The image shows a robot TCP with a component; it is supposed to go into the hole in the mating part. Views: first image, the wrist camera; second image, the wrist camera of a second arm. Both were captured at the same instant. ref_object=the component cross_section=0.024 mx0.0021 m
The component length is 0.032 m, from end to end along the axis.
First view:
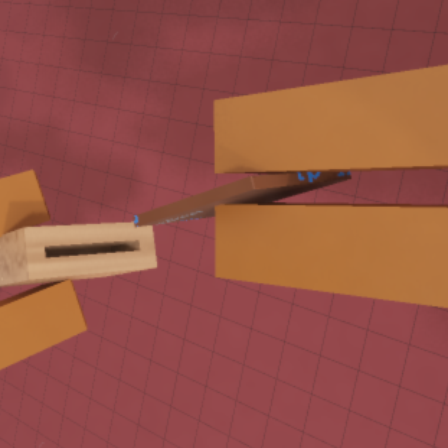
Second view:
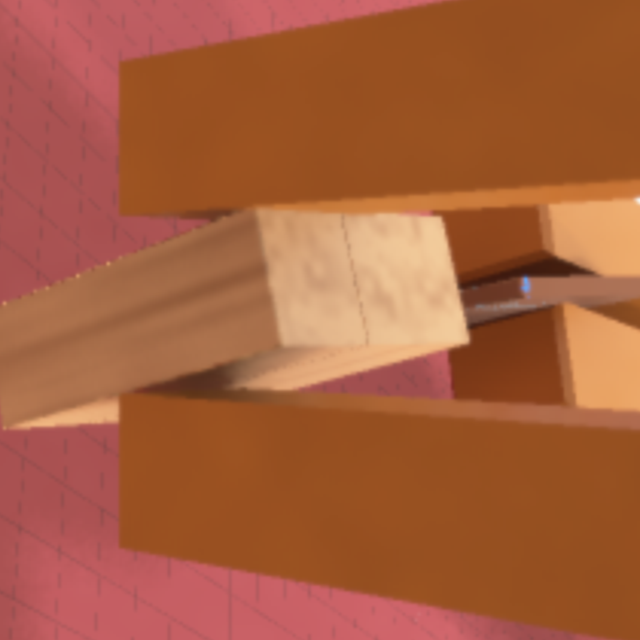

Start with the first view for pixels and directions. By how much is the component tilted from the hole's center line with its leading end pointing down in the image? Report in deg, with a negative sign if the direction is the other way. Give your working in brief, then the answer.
Leading end at (182, 215)
30 mm back along its center line: (295, 180)
If it were straight, that would be at (294, 186)
The difference has a component of 5.3 px up in the image
At about 6.17 px/mm, that's 5.3 / 6.17 = 0.9 mm
Its rear end leans asin(0.9 / 30) = 2° that way, so its leading end points down in the image
So: +2
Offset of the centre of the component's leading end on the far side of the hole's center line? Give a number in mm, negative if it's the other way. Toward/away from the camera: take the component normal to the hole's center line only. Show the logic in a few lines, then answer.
The first view: leading end at (182, 215), hole at (94, 248)
The second view: leading end at (418, 309), hole at (303, 325)
Let g be the gap along the axis, d the offset away from the first view's camera, and s the offset downward in the first view
s ≈ -2.1 mm
In the first view it looks 18.2 mm out along the axis: 0.52 g + 0.86 d + 0.01 s = 18.2
In the second view it looks 12.0 mm out along the axis: 0.62 g - 0.78 d + 0.06 s = 12.0
Solving: g = 26.2 mm, d = 5.3 mm
So: +5.3
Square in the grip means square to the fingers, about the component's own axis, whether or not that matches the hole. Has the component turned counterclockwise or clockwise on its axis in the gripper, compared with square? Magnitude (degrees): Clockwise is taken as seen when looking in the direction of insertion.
4° counterclockwise
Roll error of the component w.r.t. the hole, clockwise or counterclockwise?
counterclockwise
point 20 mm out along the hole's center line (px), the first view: (145, 236)
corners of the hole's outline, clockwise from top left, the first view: (44, 246), (139, 239), (140, 250), (45, 257)
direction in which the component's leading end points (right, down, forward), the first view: [-0.58, 0.22, 0.78]
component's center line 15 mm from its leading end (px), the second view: (492, 305)
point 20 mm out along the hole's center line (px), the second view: (429, 324)
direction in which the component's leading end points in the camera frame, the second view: [-0.76, 0.02, -0.65]
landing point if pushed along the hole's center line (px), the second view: (256, 308)
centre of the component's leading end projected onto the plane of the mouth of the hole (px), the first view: (112, 234)
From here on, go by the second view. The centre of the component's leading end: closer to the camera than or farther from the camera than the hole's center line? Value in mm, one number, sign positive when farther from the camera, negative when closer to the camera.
+5.5
